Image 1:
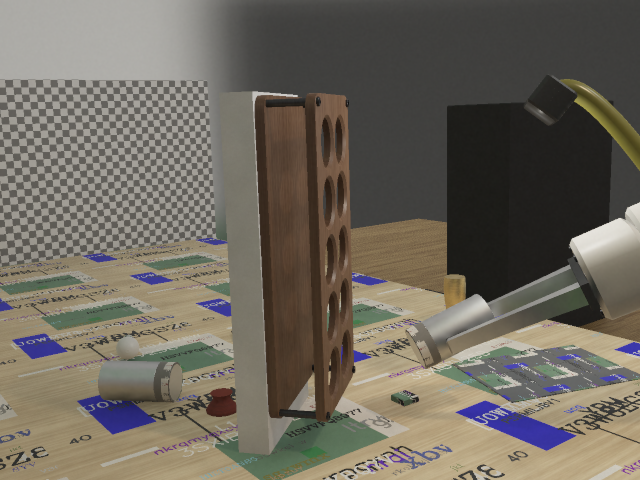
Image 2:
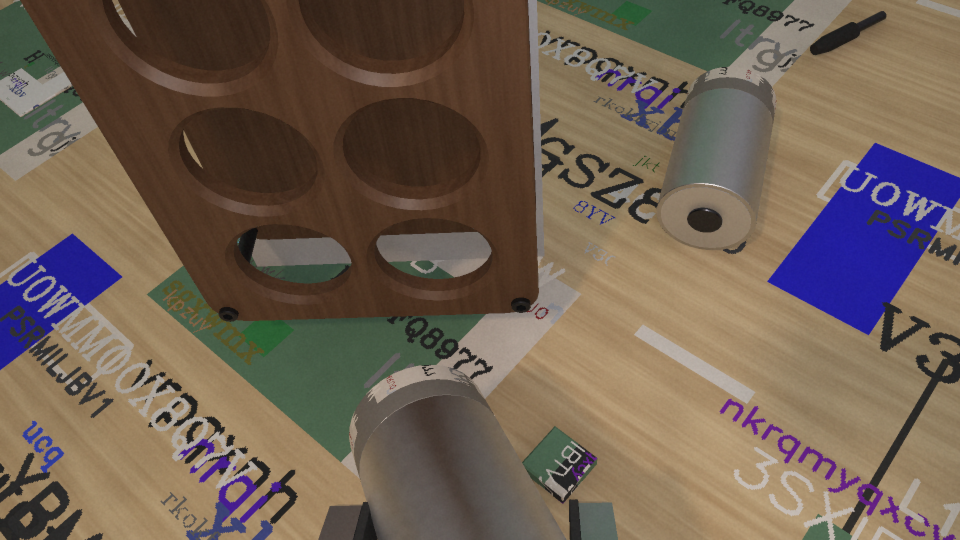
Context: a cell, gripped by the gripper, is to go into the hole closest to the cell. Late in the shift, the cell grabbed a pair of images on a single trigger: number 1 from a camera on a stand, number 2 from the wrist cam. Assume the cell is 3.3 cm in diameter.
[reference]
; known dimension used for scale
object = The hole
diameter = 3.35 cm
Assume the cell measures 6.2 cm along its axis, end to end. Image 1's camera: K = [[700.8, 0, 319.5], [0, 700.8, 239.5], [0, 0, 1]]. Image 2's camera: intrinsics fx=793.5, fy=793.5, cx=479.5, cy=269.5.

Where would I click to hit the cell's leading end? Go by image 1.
x=415, y=349

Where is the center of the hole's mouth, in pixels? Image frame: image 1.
x=346, y=353

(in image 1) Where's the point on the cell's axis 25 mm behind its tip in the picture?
x=444, y=334

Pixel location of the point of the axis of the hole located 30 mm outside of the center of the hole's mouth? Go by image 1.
x=384, y=355

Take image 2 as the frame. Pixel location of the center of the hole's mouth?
x=433, y=261

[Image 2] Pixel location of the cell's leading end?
x=418, y=424

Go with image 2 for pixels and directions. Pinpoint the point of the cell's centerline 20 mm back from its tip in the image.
x=442, y=479

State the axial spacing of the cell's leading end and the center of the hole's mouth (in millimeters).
53.1

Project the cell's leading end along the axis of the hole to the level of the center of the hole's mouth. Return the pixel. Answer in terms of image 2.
x=431, y=248

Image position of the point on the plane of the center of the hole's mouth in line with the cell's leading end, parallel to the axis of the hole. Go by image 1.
x=346, y=346

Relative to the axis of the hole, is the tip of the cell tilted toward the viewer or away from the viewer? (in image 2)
away

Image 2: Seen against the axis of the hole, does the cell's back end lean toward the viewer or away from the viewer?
toward

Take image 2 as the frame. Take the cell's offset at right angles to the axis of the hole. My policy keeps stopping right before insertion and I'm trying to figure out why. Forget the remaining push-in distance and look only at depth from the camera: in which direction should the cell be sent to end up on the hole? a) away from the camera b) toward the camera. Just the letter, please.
a

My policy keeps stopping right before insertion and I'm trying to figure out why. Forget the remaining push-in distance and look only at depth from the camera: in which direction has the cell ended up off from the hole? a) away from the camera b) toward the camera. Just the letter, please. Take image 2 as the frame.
b

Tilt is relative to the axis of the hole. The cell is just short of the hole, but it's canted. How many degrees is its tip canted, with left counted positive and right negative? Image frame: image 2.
+17°

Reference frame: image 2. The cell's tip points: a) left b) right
a

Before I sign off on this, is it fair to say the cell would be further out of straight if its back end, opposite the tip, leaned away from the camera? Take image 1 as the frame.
Yes

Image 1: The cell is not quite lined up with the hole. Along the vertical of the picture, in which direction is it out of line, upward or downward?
Upward

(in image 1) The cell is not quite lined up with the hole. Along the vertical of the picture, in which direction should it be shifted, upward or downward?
Downward

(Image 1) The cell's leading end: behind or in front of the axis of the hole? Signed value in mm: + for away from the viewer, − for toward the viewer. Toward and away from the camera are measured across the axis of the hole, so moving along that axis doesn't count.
-1.7

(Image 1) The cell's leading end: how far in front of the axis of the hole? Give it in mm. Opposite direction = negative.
1.7
